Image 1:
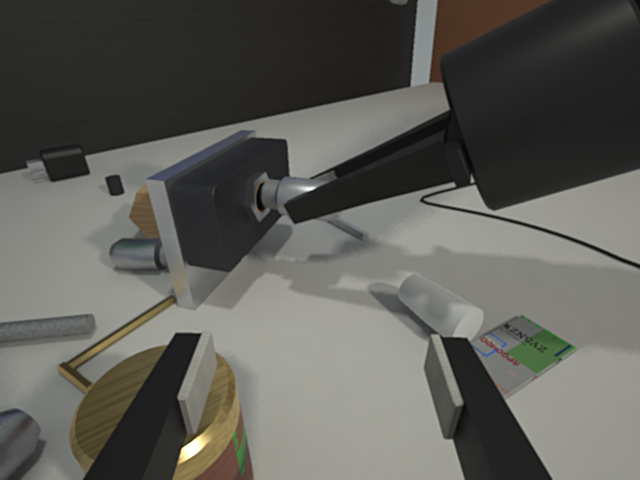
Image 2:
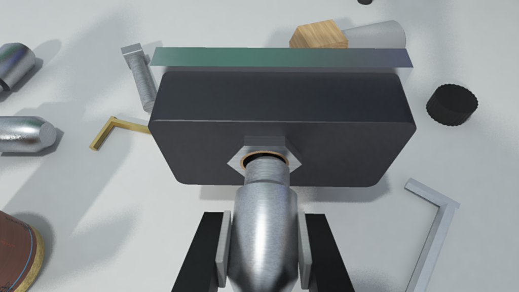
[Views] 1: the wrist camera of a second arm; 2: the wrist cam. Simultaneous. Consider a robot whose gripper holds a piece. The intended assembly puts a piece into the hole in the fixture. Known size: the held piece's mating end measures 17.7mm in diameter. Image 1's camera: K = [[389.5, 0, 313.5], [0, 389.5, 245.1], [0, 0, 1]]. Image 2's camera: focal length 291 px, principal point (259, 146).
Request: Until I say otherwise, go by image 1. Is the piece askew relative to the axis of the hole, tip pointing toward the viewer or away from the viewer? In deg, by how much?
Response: Away, 2°
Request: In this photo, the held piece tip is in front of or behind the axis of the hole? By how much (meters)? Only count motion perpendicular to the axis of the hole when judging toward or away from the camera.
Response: 0.000 m
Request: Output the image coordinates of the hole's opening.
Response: (262, 197)
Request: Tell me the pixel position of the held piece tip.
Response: (264, 193)
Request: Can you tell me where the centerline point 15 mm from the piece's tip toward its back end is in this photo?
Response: (287, 196)
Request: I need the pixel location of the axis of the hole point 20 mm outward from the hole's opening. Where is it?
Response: (292, 200)
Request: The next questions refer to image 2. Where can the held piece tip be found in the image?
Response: (267, 164)
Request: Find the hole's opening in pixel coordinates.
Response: (264, 164)
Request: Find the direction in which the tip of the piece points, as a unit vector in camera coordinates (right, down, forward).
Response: [0.06, -0.84, 0.55]
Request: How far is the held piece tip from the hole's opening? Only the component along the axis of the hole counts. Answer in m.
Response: 0.001 m
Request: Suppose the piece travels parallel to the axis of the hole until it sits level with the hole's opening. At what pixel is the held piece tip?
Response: (267, 161)
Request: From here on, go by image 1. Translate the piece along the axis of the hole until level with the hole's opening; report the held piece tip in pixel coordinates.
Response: (263, 193)
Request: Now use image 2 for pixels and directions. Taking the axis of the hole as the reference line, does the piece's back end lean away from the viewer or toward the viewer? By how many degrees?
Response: 0°
